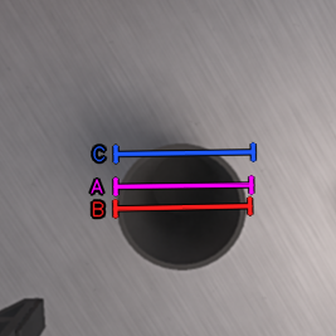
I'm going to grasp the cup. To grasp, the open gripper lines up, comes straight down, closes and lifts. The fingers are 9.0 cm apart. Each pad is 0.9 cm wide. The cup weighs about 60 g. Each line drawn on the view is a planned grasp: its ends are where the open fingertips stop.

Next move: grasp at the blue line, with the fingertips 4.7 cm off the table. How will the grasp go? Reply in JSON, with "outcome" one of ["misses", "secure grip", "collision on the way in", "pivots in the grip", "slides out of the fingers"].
{"outcome": "slides out of the fingers"}
